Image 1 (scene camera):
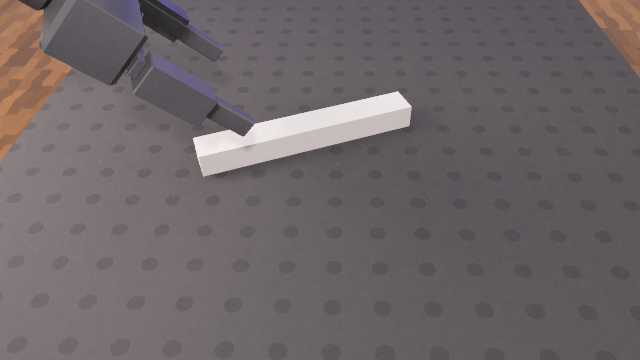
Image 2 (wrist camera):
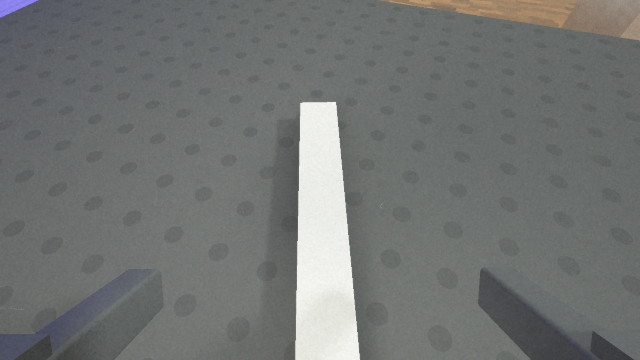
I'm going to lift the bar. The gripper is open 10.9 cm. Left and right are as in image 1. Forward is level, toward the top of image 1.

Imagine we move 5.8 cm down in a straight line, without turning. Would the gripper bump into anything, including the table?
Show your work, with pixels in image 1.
Path of the gripper's tip: (231, 86) to (240, 141)
Height above the table: 7.4 cm to 1.6 cm
Nothing is in the way.
Answer: No.
